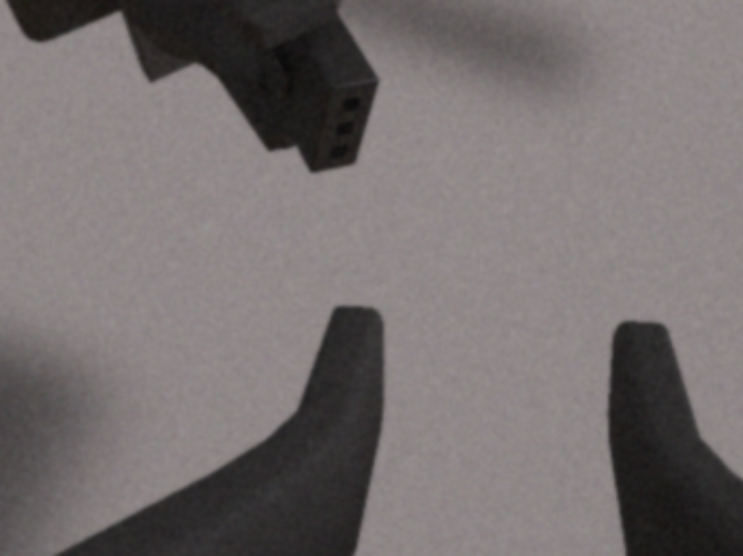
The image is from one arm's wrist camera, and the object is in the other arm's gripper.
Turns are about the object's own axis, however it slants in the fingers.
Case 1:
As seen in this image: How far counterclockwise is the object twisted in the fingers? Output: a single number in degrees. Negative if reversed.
-16

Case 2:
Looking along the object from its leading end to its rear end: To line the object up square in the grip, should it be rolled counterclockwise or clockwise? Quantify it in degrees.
counterclockwise, 16°

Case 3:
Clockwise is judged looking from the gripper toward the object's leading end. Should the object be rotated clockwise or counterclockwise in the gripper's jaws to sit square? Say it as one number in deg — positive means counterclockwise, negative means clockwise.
-16

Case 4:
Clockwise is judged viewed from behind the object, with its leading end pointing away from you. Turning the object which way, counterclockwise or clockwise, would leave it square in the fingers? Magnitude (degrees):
clockwise, 16°

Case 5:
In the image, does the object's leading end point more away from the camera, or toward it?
toward
